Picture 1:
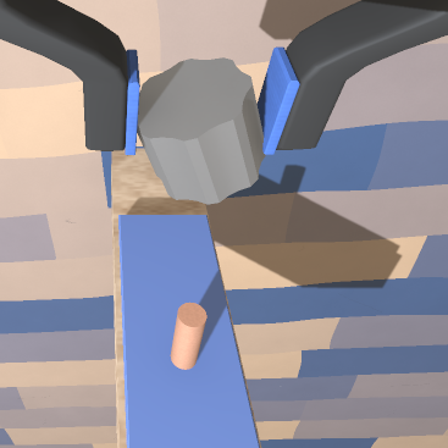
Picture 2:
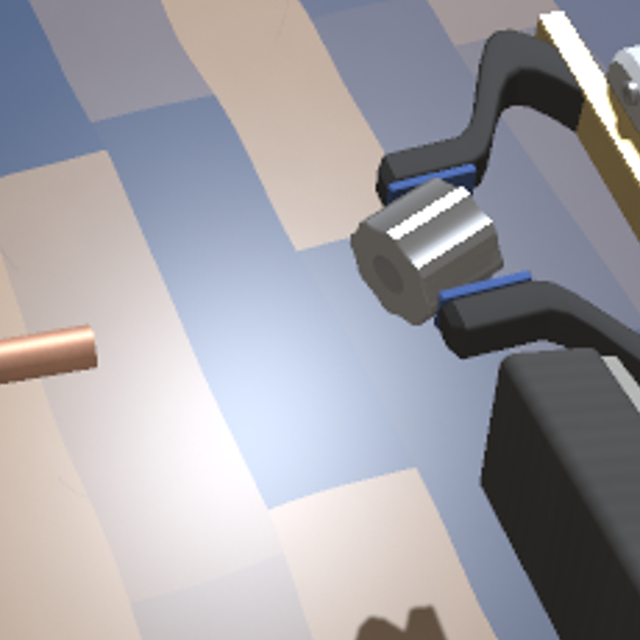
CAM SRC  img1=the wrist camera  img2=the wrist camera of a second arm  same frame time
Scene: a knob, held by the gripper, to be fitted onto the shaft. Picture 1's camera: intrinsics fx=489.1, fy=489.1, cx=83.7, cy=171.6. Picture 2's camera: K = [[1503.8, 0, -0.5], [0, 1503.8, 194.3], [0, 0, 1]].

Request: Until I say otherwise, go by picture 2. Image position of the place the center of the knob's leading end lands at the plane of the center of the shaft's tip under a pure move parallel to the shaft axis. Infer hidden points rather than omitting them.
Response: (88, 325)
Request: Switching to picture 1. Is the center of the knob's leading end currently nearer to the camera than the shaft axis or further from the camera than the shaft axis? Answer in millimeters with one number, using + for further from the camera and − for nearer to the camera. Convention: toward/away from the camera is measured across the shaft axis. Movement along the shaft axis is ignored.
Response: -3
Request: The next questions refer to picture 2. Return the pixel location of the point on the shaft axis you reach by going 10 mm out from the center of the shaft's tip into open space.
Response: (142, 337)
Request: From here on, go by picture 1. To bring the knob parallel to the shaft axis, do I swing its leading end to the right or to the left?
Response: Left
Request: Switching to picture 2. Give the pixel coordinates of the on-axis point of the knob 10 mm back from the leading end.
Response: (427, 250)
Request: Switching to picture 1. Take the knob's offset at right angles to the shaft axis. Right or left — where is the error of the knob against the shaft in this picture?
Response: Left
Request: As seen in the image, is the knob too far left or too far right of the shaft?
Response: Too far left
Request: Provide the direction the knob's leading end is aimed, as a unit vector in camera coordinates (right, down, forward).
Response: [0.39, 0.64, 0.66]
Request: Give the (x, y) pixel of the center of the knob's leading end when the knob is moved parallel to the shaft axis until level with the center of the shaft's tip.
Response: (181, 320)
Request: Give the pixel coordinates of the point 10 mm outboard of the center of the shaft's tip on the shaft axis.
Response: (196, 294)
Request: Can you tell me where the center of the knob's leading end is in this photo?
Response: (209, 161)
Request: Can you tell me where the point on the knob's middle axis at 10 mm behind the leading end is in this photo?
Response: (198, 128)
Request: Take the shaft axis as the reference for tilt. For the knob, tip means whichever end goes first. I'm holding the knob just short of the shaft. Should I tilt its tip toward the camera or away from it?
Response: Toward the camera.
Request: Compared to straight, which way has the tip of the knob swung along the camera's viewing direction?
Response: Away from the camera
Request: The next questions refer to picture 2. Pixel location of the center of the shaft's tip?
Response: (92, 346)
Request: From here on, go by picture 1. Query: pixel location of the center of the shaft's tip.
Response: (192, 314)
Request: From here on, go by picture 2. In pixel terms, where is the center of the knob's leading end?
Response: (388, 274)
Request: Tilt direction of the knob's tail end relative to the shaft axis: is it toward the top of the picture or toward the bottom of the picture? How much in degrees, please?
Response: Up, 21 deg
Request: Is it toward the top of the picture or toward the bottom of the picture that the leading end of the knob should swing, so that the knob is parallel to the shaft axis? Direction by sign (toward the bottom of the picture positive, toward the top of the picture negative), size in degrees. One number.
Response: -21
